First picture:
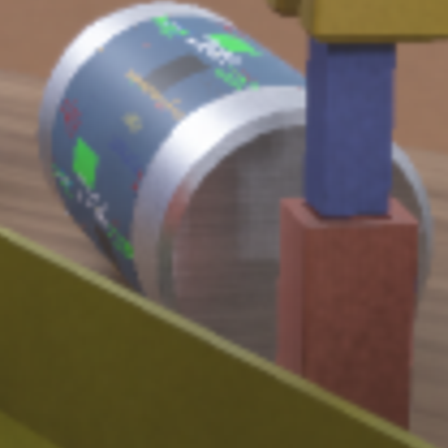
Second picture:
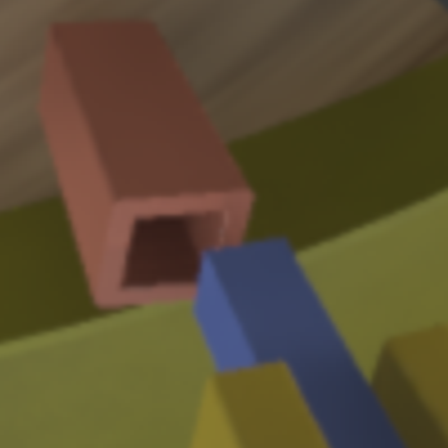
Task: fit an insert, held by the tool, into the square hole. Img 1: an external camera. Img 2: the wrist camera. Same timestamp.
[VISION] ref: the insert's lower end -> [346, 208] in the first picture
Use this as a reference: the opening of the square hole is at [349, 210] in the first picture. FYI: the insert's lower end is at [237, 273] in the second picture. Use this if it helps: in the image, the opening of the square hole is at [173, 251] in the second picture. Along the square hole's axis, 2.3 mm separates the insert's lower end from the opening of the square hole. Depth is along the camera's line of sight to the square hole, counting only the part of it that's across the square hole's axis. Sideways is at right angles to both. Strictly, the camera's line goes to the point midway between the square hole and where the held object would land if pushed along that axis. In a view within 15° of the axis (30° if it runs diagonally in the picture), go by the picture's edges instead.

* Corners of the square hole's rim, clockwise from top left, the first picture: [302, 202], [376, 199], [396, 219], [321, 222]
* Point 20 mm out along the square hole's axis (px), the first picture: [355, 61]
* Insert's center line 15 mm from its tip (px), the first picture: [349, 94]
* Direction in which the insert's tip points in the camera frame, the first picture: [-0.01, 0.90, 0.44]
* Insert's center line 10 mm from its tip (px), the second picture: [265, 329]
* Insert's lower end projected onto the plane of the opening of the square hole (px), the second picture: [231, 261]
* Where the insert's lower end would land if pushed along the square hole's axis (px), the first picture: [345, 225]
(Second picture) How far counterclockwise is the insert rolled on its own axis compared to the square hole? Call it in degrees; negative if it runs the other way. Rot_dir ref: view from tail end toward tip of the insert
+3
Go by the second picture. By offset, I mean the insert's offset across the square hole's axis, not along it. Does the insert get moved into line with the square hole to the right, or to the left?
left
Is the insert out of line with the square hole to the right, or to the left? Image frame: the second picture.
right
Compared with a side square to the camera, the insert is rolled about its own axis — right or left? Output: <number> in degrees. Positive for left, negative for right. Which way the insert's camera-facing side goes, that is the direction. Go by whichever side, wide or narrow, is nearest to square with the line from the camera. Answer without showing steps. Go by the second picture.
-27
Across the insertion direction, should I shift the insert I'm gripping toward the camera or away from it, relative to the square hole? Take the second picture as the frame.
I should shift it toward the camera.
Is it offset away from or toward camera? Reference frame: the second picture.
Away
